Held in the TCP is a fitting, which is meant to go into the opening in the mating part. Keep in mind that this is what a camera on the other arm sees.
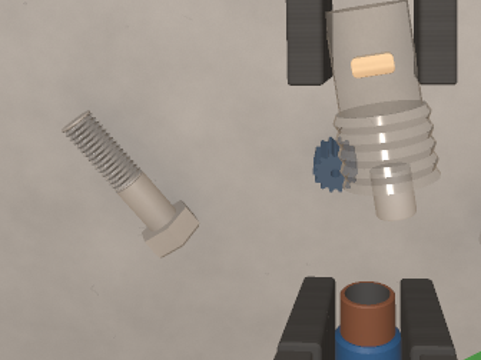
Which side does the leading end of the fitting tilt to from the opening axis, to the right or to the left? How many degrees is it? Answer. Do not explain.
Right, 8°
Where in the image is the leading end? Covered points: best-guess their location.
(396, 213)
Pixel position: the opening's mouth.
(367, 293)
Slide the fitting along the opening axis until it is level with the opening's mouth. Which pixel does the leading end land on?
(397, 294)
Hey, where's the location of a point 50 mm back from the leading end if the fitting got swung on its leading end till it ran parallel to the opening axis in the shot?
(395, 25)
